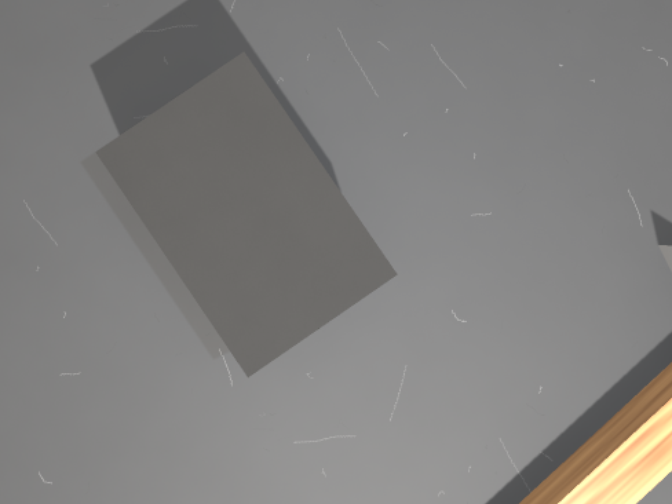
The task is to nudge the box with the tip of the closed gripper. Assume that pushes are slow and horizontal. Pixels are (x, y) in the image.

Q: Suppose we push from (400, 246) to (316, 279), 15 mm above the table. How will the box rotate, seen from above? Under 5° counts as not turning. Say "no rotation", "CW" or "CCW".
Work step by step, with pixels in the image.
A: In the image, it goes mostly left.
The center of mass is at (247, 214).
The push's line passes below the center of mass.
Pushing left, below the center of mass, turns it clockwise.
Answer: CW
